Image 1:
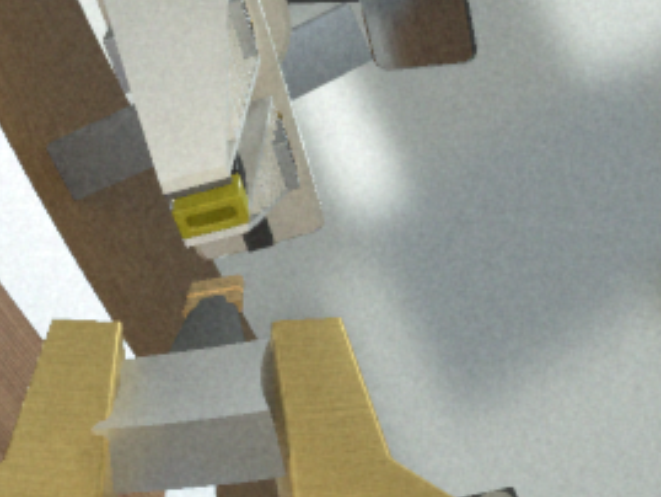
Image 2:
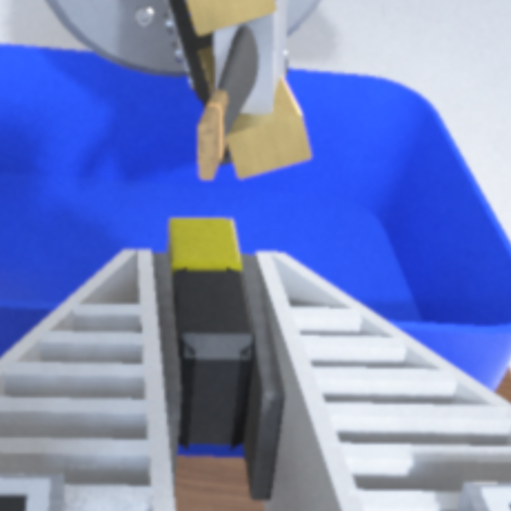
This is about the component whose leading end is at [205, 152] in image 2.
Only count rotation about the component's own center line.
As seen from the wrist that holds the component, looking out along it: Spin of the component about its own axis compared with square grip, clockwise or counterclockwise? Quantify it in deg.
Counterclockwise, 12.6°

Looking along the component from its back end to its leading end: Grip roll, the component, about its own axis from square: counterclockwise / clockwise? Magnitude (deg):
Counterclockwise, 12.6°

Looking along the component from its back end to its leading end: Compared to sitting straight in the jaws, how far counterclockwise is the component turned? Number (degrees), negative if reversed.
12.6

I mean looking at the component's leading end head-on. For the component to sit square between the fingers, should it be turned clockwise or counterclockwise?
Counterclockwise
